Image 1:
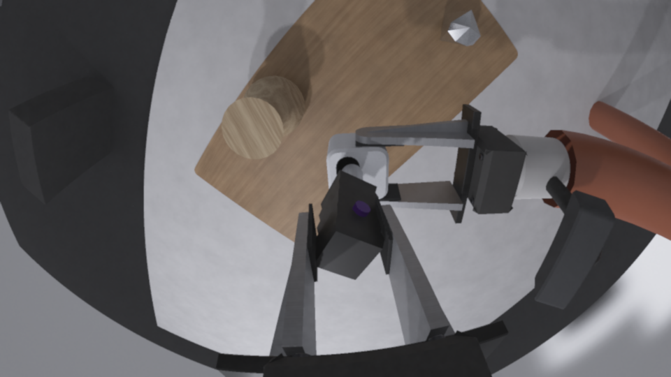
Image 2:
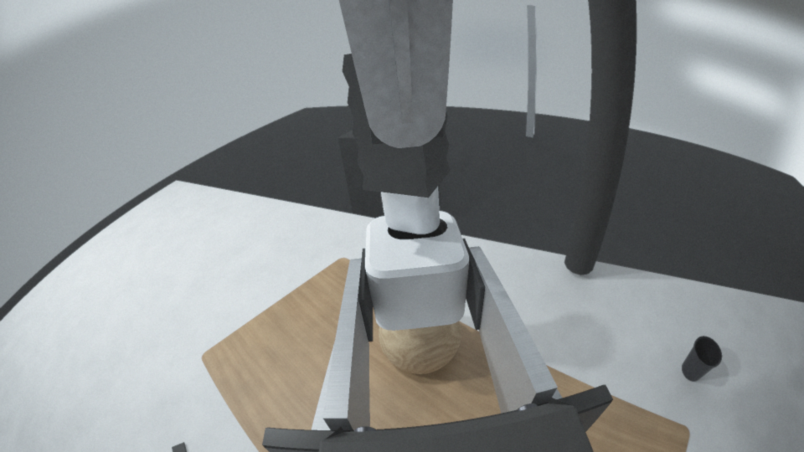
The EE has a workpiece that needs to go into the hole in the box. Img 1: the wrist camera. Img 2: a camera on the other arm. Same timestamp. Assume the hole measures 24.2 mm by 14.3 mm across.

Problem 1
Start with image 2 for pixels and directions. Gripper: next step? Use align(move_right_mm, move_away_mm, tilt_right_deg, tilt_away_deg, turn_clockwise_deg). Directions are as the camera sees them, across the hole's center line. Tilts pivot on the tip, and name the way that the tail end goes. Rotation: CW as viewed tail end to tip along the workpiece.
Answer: align(2.0, 0.2, 2, -1, -29)
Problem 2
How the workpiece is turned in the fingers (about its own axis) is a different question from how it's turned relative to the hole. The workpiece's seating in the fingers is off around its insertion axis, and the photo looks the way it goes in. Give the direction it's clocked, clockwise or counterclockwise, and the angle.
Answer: clockwise, 29°
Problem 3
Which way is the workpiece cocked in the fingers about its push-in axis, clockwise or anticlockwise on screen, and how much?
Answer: clockwise, 29°
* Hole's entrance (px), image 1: [348, 174]
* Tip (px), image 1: [348, 178]
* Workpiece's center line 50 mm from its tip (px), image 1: [347, 228]
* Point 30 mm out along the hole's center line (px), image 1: [348, 198]
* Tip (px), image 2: [412, 223]
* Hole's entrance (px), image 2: [417, 227]
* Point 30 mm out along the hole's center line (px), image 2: [413, 161]
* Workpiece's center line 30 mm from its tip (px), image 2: [405, 156]
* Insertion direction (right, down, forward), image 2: [0.07, 0.83, 0.56]
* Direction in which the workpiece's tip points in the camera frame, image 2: [0.11, 0.84, 0.54]
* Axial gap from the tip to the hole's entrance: 2.4 mm
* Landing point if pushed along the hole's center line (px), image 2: [412, 228]
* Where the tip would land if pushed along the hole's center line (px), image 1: [348, 176]
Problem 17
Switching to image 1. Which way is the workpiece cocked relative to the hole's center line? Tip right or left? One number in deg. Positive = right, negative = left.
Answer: +1
